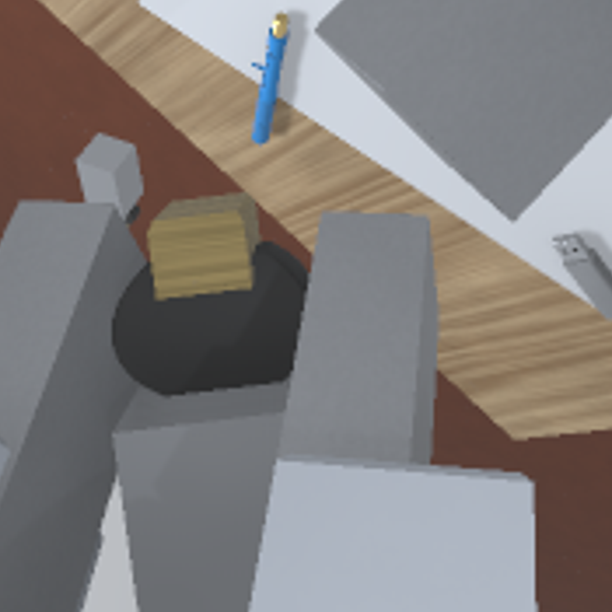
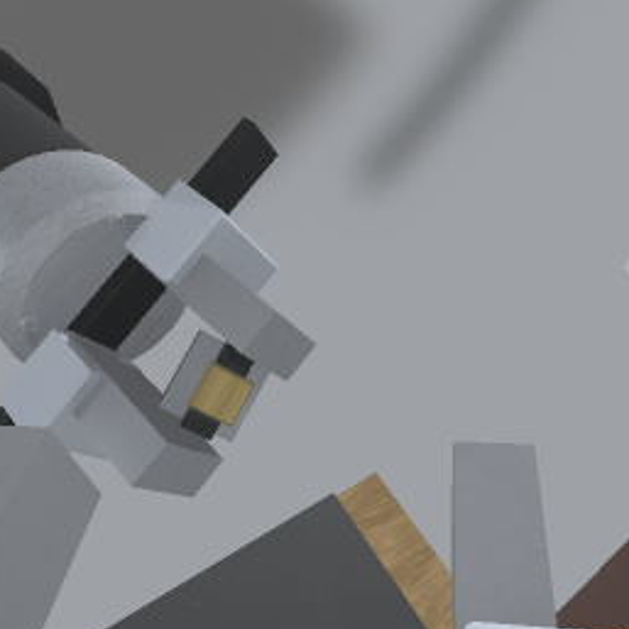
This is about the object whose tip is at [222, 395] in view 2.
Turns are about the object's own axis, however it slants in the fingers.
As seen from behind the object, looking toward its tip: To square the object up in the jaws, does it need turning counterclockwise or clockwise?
counterclockwise
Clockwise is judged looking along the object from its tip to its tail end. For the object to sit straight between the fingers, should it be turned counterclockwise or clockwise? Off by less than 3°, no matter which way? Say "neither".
clockwise
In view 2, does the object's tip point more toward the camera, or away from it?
toward
